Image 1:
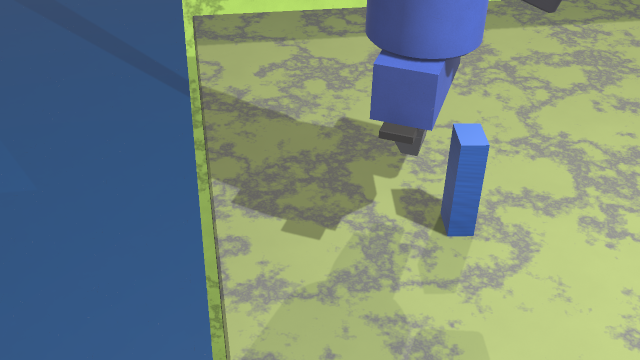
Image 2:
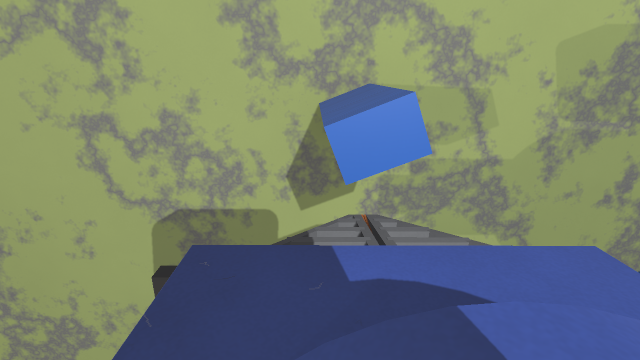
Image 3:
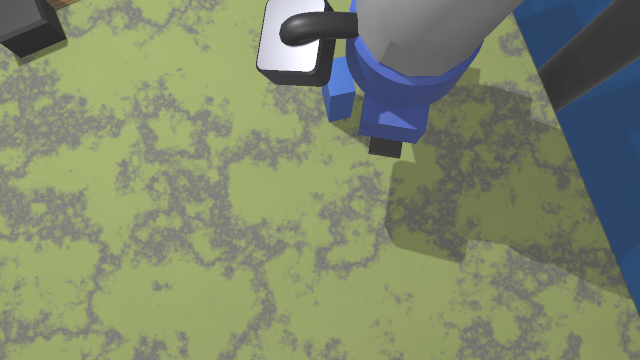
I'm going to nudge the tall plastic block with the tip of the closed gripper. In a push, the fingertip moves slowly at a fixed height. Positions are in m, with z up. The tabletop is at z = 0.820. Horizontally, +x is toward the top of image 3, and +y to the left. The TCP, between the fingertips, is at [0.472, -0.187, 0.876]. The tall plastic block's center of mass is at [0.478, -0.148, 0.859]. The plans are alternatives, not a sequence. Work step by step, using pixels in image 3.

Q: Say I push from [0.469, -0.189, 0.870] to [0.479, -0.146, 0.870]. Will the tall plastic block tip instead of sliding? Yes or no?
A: Center of mass: [337, 91]
Path: [391, 99] to [334, 86]
The push is 0.050 m up, and the edge of the base is 0.011 m past the center of mass.
Tipping takes table friction over about 0.2, and most tables have more.
Answer: Yes

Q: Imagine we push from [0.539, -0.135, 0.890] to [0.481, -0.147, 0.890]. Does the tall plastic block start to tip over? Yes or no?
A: Center of mass: [337, 91]
Path: [320, 2] to [337, 75]
The push is 0.070 m up, and the edge of the base is 0.014 m past the center of mass.
Tipping takes table friction over about 0.2, and most tables have more.
Answer: Yes
